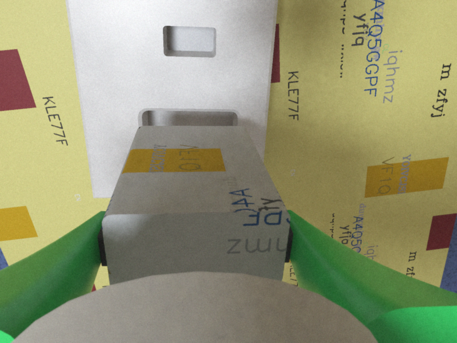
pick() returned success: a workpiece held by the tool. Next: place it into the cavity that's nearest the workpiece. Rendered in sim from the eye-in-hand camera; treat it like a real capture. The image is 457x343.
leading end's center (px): (193, 153)
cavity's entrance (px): (190, 137)
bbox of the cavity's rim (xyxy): [140, 111, 238, 160]
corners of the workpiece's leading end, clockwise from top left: (136, 125), (247, 125), (244, 178), (140, 179)
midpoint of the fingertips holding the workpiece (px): (197, 223)
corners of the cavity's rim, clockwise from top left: (140, 111), (238, 112), (235, 160), (144, 160)
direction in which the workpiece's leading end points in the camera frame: [-0.11, -0.42, 0.90]
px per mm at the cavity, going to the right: 1.7
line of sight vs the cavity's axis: 20°
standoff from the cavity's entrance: 31.0 mm
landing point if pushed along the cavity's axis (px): (193, 132)

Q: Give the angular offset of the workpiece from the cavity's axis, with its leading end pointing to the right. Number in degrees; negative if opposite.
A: -1

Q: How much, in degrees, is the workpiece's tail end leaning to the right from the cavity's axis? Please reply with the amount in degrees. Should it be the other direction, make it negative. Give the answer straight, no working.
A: +1

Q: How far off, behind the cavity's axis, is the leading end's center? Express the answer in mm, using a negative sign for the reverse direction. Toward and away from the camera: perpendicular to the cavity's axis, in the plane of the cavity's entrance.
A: -2.6

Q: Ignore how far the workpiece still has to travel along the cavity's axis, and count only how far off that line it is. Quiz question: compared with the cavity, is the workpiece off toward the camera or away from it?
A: Toward it

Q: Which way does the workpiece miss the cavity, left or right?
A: right

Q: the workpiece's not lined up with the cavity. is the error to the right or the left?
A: to the right

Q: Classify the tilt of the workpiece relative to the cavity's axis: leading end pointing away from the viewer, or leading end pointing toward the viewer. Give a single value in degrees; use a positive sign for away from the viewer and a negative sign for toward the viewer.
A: 0
